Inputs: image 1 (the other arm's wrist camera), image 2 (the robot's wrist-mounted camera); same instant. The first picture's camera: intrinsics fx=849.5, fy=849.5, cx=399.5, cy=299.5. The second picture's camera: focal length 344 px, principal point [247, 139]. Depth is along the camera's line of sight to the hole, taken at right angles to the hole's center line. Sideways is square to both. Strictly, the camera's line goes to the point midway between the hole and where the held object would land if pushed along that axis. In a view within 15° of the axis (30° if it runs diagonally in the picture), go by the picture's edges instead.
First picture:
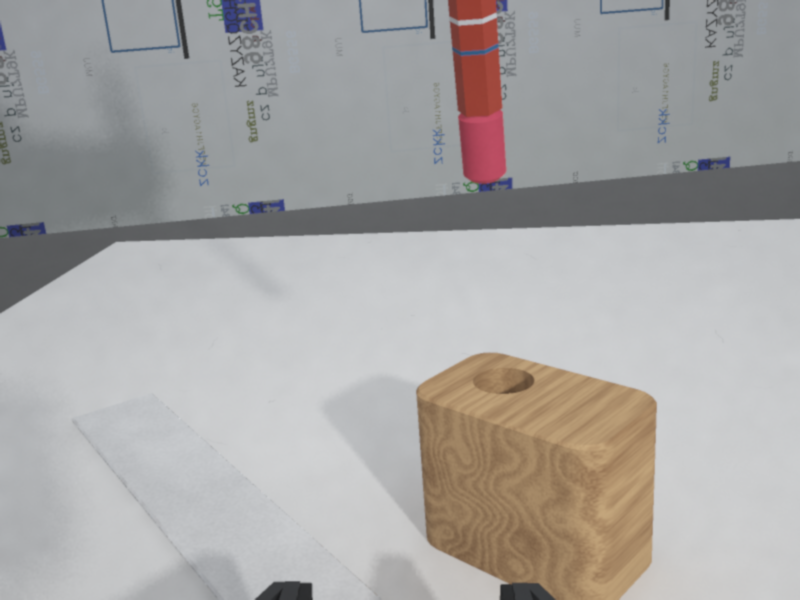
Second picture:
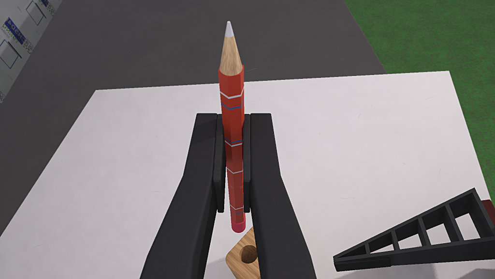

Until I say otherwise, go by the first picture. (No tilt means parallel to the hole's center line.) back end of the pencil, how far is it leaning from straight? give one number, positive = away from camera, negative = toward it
-12°

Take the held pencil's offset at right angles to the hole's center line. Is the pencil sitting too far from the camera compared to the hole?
No

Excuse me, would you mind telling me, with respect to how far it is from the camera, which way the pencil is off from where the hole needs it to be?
Too near the camera

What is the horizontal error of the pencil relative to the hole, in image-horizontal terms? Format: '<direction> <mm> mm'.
left 2.2 mm

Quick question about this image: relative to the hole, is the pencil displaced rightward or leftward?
It's displaced leftward.

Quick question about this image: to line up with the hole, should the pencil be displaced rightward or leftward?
It should be displaced rightward.

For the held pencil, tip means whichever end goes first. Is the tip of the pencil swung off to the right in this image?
Yes.

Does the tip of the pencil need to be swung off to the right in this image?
No.
